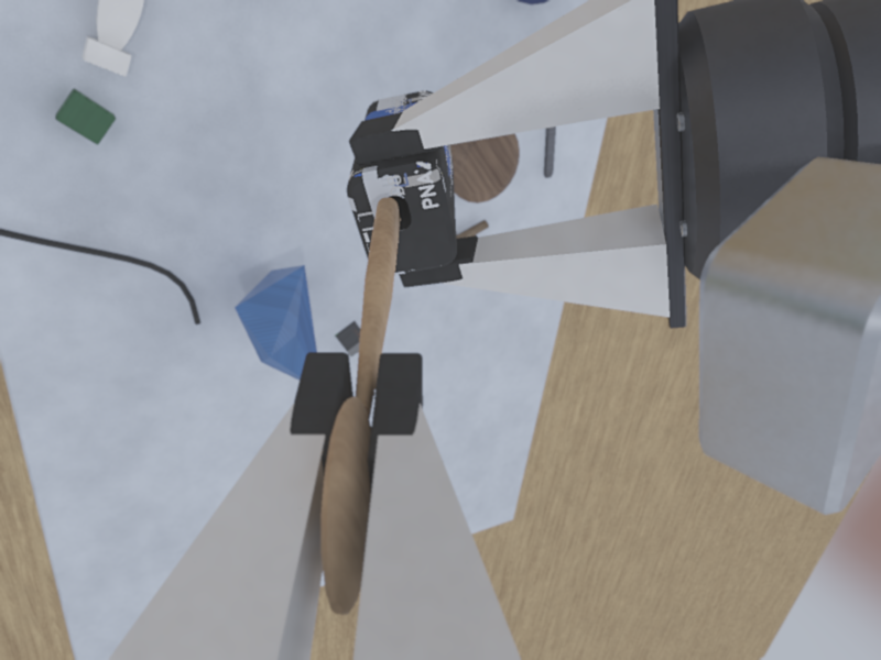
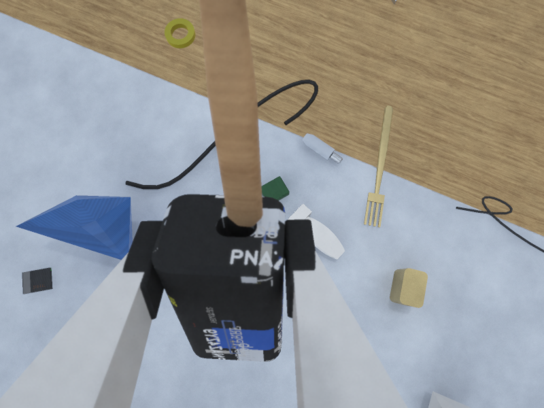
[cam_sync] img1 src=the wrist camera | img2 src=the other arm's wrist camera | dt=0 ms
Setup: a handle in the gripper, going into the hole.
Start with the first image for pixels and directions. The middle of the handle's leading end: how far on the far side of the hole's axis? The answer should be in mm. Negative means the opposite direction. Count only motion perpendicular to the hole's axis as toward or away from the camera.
-2

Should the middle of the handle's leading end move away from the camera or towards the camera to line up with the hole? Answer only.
away
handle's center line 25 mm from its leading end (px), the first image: x=384, y=247

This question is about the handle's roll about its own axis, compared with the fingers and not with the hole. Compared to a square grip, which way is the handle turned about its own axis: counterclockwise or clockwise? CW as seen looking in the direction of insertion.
counterclockwise
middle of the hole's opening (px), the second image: x=236, y=226
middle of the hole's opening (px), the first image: x=397, y=213
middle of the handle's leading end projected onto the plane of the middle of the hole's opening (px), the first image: x=389, y=206

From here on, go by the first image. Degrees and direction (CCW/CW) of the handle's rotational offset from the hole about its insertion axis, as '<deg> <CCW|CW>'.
4.6 CW

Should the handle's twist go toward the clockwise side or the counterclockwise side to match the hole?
counterclockwise
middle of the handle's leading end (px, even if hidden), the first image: x=389, y=207
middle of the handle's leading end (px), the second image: x=245, y=221
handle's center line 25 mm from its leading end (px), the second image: x=239, y=162
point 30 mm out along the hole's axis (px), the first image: x=391, y=263
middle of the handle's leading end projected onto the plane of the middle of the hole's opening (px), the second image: x=245, y=221
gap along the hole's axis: 0 mm
